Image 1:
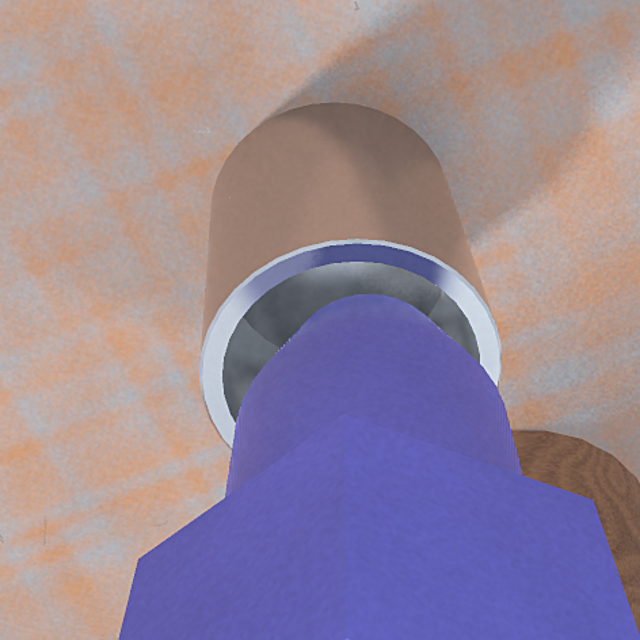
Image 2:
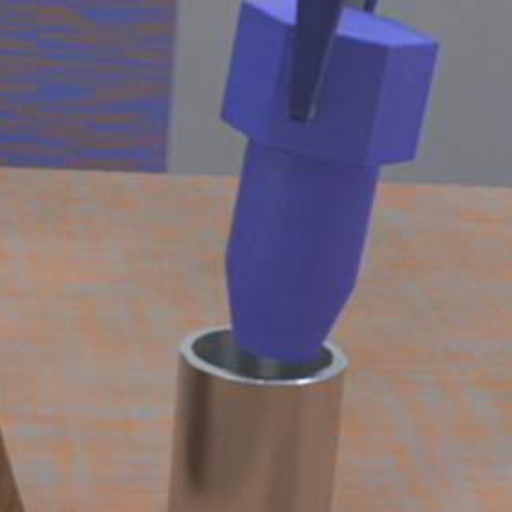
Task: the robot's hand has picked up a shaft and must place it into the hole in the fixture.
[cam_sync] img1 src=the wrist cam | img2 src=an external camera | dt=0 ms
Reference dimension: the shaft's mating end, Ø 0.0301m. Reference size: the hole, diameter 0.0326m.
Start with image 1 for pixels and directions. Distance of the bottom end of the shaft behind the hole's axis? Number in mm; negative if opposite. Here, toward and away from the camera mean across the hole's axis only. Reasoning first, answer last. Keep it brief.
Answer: Image 1: tip at (368, 365), hole at (352, 375)
Image 2: tip at (274, 346), hole at (262, 352)
Let g be the gap along the axis, d the offset away from image 1's camera, and s the offset to the right in image 1
s ≈ 2.2 mm
In image 1 it looks -0.9 mm out along the axis: 0.56 g + 0.83 d - 0.01 s = -0.9
In image 2 it looks 1.4 mm out along the axis: 0.94 g + 0.02 d - 0.34 s = 1.4
Solving: g = 2.3 mm, d = -2.6 mm
=> -2.6

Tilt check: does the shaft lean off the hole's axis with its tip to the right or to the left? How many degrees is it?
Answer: right, 3°

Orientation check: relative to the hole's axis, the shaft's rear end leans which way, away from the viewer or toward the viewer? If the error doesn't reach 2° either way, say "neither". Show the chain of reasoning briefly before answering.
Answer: If it were straight, the shaft would be seen about 34° from end-on
It's seen about 28° from end-on
Its rear end leans 34 - 28 = 6° toward the viewer, so its tip points away from the viewer
=> toward

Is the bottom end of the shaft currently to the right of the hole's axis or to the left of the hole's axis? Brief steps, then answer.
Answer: Tip at (368, 365), hole at (352, 375)
Gap along the axis ≈ 2.4 mm
Pushed straight in, it lands at (366, 355)
Its miss has a component of 17.3 px to the right
Scale that way ≈ 7.97 px/mm
Offset = 17.3 / 7.97 = 2.2 mm
=> right

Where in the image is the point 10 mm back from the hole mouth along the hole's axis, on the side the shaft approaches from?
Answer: (358, 423)

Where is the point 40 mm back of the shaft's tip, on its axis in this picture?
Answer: (378, 570)

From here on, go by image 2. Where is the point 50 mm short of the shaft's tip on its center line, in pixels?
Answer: (318, 134)

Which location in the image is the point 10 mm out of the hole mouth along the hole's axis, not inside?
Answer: (266, 310)

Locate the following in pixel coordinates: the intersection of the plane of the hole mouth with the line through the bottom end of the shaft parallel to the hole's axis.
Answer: (273, 356)
